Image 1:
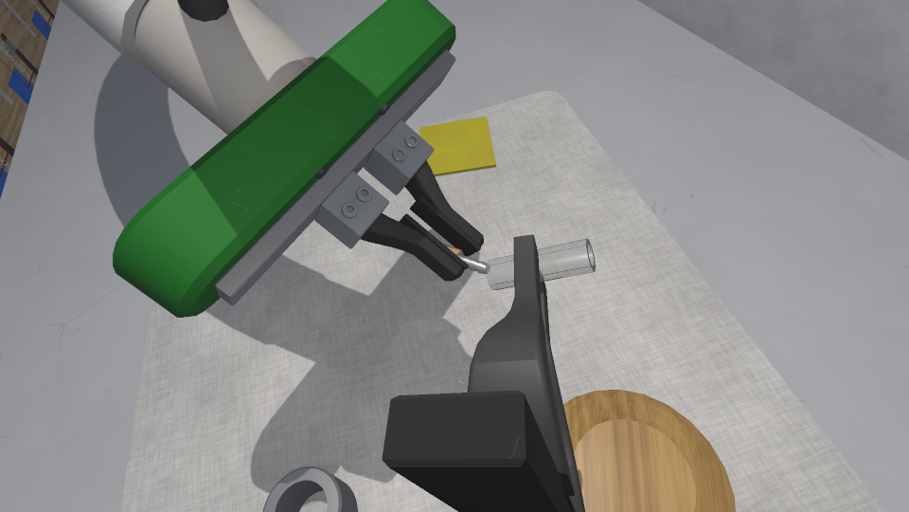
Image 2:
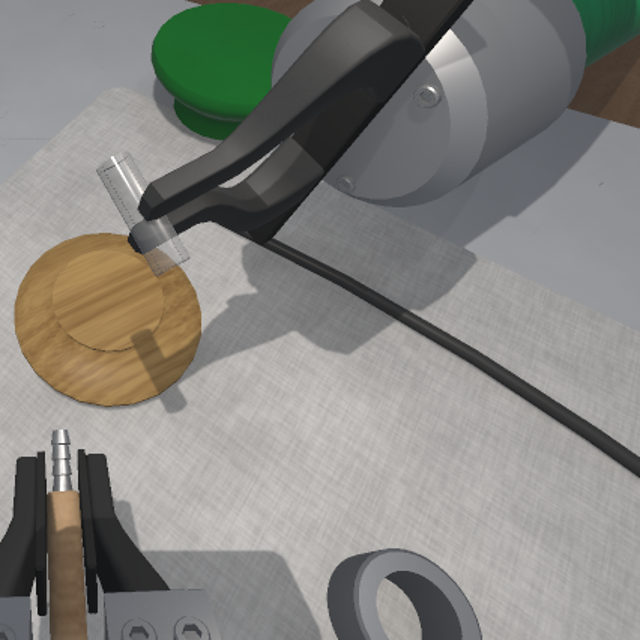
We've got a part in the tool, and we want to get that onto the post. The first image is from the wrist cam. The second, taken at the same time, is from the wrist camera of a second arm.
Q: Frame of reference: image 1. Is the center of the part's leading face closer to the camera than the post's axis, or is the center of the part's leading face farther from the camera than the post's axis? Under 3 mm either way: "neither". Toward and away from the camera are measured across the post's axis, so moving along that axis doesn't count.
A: Closer

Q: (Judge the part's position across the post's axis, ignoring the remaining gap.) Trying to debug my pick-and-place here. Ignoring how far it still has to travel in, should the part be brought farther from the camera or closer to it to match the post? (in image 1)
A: Farther

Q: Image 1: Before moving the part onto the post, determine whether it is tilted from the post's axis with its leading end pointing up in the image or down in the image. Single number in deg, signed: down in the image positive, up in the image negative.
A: 28

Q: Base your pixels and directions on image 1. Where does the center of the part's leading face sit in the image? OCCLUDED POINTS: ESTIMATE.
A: (491, 275)

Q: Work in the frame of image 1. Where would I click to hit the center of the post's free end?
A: (487, 269)

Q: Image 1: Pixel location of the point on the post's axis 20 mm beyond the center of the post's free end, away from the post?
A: (535, 285)

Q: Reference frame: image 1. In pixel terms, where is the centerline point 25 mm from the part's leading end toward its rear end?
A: (587, 255)

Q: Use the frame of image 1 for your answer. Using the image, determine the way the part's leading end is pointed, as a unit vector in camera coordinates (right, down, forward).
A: [-0.88, 0.20, 0.44]

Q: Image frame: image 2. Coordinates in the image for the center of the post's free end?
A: (60, 430)

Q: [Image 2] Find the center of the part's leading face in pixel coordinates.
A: (173, 267)

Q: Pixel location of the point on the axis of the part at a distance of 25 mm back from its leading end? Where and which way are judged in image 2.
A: (114, 165)

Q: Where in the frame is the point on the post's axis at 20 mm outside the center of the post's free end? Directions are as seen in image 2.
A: (56, 349)

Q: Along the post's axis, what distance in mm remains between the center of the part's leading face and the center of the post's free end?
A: 25.2 mm

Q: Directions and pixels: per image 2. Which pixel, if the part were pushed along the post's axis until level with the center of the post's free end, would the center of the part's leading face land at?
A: (194, 395)

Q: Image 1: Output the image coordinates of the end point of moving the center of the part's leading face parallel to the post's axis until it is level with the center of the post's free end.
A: (417, 249)

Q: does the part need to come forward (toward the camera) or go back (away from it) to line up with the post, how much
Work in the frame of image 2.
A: back, 38.1 mm

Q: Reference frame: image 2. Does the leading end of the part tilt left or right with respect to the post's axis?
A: Right

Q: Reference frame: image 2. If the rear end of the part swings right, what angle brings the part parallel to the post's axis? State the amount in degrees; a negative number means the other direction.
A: 23
